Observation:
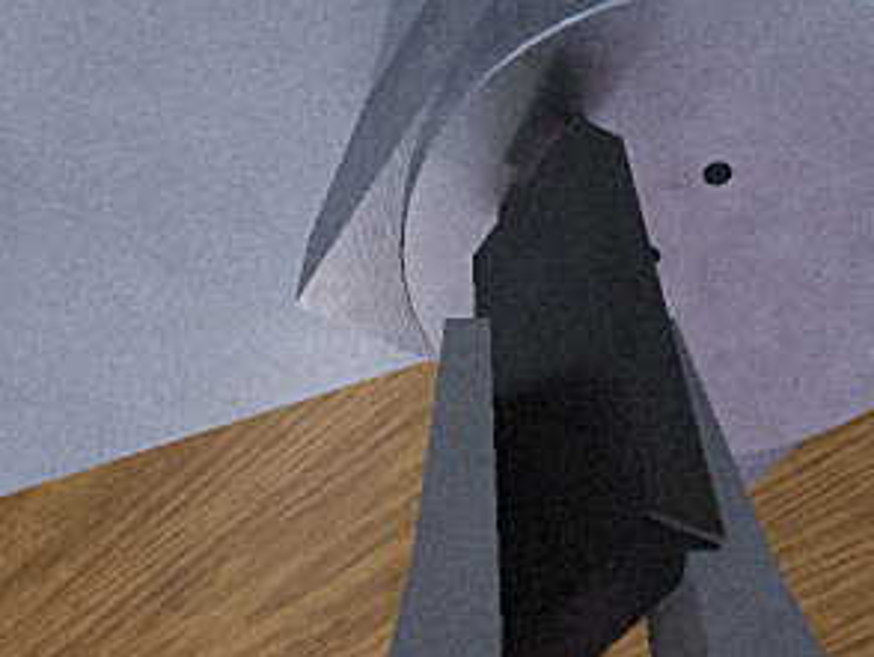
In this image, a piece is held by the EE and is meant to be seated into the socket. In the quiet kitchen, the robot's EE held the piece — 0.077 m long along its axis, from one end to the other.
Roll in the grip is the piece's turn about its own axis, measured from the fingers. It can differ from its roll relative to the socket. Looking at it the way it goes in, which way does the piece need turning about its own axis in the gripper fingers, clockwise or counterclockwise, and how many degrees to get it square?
29.3° counterclockwise
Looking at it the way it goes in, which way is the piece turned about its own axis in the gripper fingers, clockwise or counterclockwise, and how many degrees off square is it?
29.3° clockwise
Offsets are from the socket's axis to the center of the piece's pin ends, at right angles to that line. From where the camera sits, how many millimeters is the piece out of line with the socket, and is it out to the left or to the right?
21.9 mm, to the left
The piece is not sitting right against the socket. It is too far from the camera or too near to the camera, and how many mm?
Too near to the camera, by 16.7 mm.
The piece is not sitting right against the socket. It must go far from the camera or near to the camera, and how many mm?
Far from the camera, by 16.7 mm.
